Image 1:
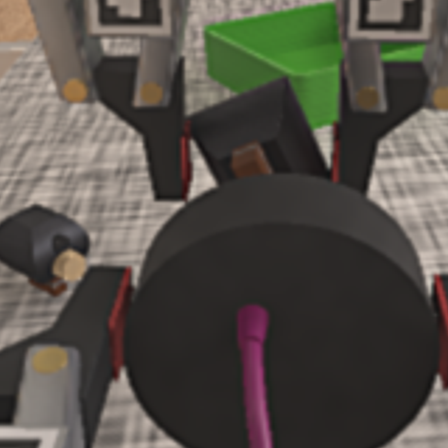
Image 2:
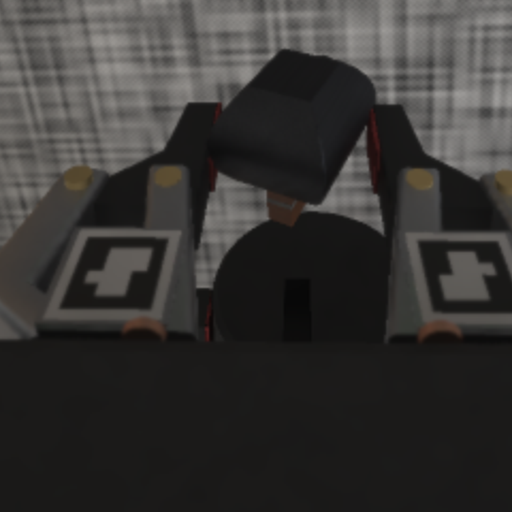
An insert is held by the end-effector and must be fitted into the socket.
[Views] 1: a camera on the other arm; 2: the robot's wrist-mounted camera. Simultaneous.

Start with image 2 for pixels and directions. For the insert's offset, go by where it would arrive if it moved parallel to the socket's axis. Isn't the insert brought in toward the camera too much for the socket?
No
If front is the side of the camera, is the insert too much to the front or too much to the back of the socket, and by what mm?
Too much to the back, 5 mm.
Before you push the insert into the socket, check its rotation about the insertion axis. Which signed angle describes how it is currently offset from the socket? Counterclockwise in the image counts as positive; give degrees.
-24°
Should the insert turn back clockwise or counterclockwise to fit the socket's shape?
counterclockwise
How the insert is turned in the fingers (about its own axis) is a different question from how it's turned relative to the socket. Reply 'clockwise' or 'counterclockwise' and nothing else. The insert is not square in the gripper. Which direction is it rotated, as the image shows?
clockwise
